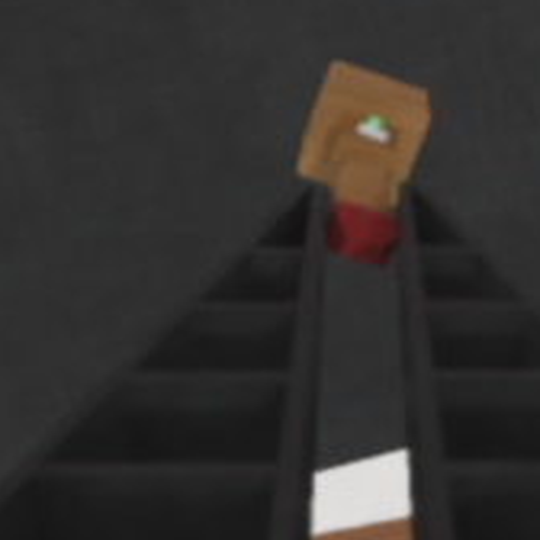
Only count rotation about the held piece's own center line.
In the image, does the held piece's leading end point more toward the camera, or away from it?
Away

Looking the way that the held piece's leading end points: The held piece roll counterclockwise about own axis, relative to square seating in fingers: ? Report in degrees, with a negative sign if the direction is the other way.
-19.6

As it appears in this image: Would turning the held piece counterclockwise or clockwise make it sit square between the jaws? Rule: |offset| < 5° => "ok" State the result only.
Counterclockwise

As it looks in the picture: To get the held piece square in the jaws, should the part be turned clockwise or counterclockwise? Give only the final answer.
Counterclockwise

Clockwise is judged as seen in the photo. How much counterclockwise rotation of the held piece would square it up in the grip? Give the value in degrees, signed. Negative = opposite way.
+19.6
